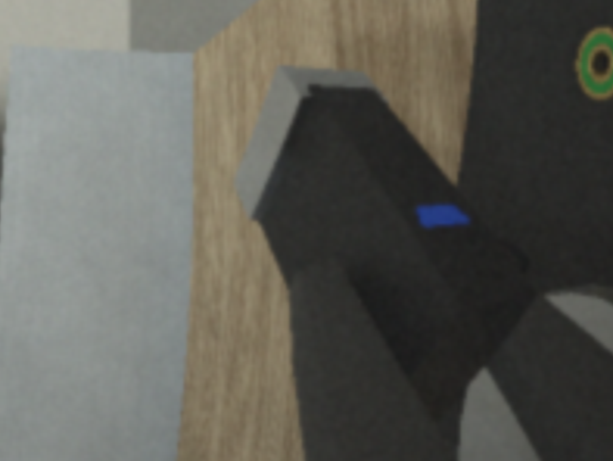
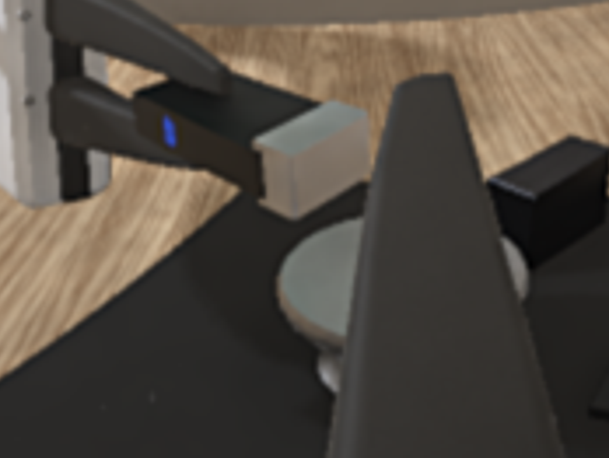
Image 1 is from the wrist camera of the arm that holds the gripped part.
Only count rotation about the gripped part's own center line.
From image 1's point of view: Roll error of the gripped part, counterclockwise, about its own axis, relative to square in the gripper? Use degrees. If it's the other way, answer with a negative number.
-7.7
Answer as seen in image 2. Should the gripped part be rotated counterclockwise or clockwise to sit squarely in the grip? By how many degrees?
clockwise, 7.7 deg
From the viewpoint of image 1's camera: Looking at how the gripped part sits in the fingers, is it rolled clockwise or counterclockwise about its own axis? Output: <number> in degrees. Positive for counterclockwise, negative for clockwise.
-7.7
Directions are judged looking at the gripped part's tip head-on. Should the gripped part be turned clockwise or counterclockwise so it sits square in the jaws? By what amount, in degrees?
clockwise, 7.7 deg
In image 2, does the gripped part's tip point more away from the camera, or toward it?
toward
